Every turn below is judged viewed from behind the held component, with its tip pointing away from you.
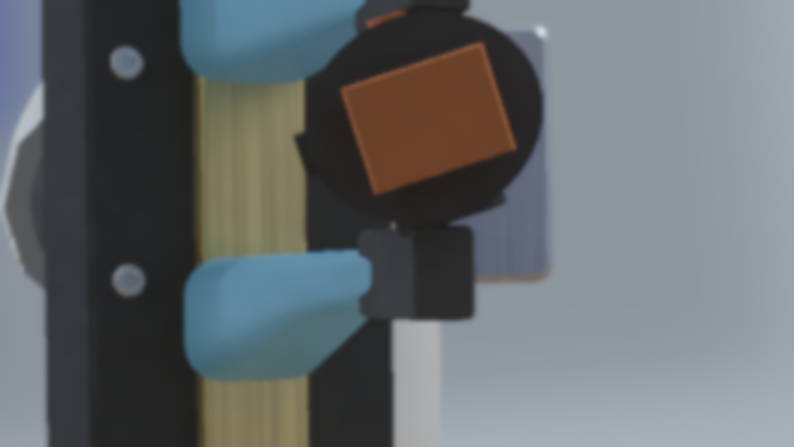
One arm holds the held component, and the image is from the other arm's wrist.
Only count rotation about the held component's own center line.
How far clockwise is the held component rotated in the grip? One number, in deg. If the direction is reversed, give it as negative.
17

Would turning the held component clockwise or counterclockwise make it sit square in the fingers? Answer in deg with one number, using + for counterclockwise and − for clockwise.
17
